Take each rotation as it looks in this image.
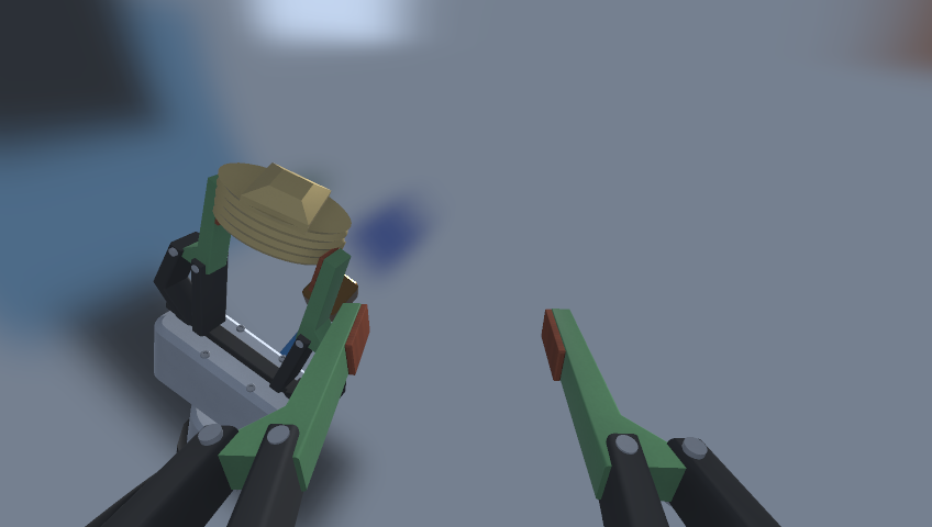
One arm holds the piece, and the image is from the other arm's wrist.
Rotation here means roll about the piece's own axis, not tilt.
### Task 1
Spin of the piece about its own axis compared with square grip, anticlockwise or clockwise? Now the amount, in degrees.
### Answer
anticlockwise, 19 degrees
